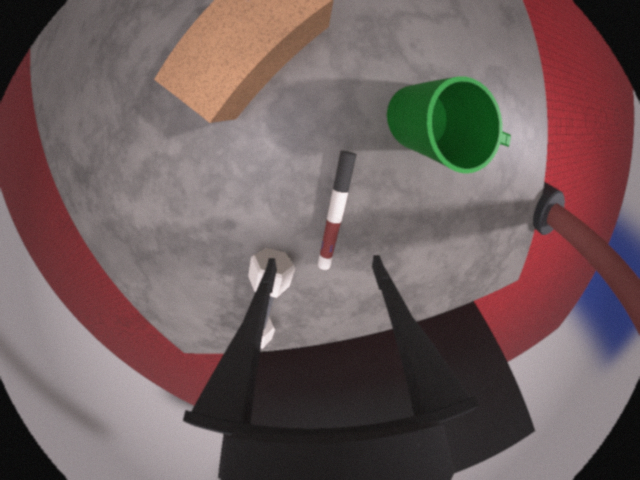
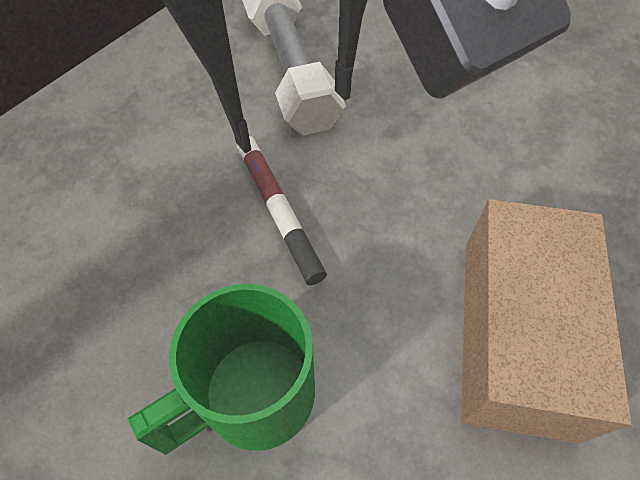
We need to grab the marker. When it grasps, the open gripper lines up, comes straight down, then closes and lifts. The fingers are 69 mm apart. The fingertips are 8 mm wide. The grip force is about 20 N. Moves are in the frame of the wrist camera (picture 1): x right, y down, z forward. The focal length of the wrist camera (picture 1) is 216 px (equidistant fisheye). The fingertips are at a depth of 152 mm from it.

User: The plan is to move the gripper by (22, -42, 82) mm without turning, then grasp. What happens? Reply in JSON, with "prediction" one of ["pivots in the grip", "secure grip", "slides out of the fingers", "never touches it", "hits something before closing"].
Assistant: {"prediction": "secure grip"}

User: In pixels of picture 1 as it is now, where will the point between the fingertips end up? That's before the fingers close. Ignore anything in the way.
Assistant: (343, 215)

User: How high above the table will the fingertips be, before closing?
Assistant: 7 mm

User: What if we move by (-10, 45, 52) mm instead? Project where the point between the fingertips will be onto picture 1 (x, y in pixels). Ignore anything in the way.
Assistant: (312, 302)

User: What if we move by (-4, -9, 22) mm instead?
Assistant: (319, 249)

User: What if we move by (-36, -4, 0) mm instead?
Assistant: (273, 257)

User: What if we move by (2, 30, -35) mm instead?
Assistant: (328, 320)

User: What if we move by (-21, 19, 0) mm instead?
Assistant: (294, 289)

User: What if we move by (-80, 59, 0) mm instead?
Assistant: (225, 333)

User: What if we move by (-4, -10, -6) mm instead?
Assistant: (318, 248)

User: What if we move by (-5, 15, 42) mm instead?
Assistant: (318, 274)
